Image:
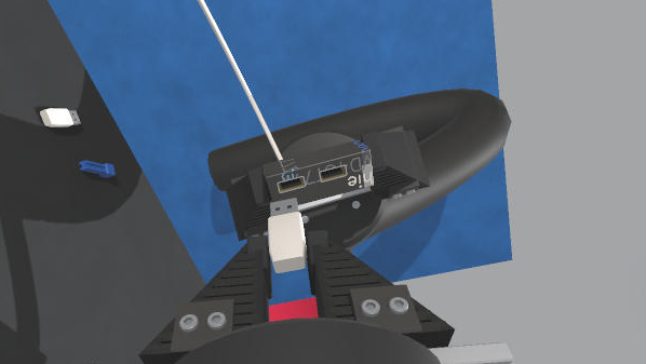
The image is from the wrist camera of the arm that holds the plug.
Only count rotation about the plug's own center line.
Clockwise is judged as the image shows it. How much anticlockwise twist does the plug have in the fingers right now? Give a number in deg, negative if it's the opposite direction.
8

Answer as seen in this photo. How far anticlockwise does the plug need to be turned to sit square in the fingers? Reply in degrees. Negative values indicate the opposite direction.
-8

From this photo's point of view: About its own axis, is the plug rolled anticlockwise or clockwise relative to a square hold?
anticlockwise

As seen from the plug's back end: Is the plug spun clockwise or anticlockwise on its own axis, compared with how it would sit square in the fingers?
anticlockwise
